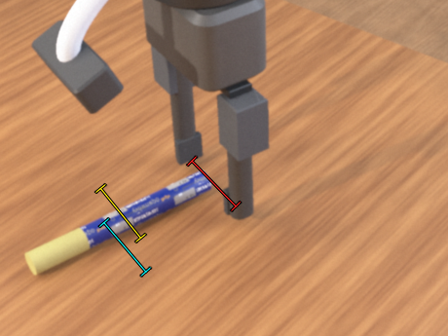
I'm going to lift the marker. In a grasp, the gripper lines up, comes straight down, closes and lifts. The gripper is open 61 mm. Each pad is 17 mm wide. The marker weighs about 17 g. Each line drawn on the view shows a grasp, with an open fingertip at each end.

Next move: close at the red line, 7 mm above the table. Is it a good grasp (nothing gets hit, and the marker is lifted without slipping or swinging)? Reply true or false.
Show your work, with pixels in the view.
Open fingertips: (191, 161) and (235, 206)
Way in: clear.
The fingers overlap it by 9 mm from their tips.
Width at the pads: 15 mm
Once gripped, the pads press on it head-on.
Weight: about 17 g
Center of mass: (121, 220), 69 mm horizontally from the middle of where it's gripped
The pads can hold that.
Answer: true
